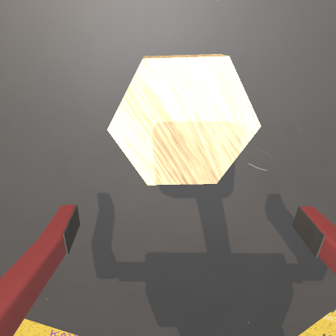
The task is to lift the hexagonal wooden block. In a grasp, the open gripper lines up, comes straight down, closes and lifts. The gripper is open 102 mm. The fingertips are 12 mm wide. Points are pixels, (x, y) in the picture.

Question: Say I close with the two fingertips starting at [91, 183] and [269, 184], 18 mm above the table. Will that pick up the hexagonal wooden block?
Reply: No.
